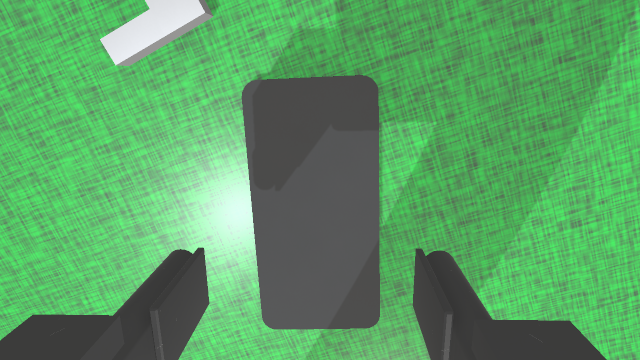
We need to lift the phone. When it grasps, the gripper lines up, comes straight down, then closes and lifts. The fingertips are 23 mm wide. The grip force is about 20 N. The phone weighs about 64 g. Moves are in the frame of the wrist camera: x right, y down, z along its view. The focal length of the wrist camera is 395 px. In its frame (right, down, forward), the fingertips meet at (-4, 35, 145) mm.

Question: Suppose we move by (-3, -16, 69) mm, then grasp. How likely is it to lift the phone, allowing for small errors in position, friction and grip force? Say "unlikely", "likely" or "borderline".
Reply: borderline

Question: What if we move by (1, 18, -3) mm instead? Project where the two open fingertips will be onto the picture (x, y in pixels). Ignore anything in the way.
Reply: (207, 326) and (418, 329)

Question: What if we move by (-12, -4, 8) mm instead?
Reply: (181, 260) and (376, 261)

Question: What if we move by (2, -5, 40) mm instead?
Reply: (235, 245) and (398, 245)

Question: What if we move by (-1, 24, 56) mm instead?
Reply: (237, 296) and (386, 297)

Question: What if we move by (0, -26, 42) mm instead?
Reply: (231, 199) and (392, 199)

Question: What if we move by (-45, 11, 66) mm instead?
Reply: (158, 266) and (299, 267)

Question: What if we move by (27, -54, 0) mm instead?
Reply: (278, 129) and (487, 127)
